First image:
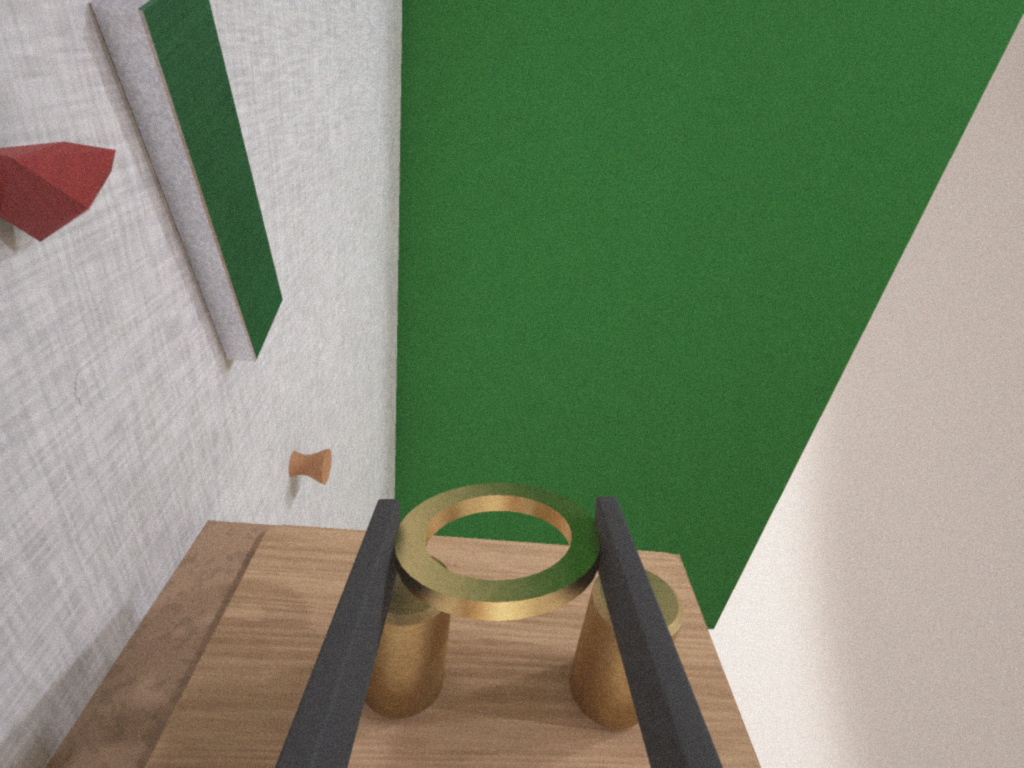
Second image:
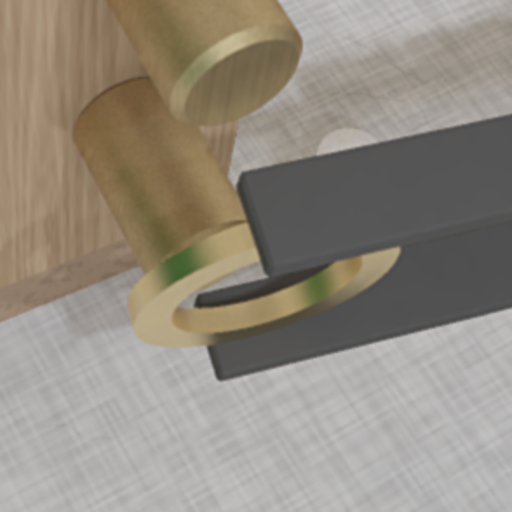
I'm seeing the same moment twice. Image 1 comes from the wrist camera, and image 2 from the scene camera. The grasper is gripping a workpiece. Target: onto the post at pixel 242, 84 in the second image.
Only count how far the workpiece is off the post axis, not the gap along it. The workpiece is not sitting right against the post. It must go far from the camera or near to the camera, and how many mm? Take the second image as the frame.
Near to the camera, by 35.1 mm.

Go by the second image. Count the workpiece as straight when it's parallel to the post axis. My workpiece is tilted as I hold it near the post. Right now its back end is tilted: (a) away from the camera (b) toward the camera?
a

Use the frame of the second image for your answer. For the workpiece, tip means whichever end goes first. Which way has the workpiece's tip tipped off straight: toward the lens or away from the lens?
Toward the lens, by 2°.

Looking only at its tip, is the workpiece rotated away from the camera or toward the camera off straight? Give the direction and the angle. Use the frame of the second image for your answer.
Toward the camera, 2°

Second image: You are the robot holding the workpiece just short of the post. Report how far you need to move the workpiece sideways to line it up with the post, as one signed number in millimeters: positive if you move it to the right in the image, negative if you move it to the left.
+12.9 mm

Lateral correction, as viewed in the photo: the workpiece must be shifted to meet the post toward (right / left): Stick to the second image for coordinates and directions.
Right

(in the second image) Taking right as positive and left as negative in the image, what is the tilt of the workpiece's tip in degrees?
11°

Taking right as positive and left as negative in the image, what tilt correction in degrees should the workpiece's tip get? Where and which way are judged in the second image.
-11°

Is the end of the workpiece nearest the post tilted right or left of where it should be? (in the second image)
right
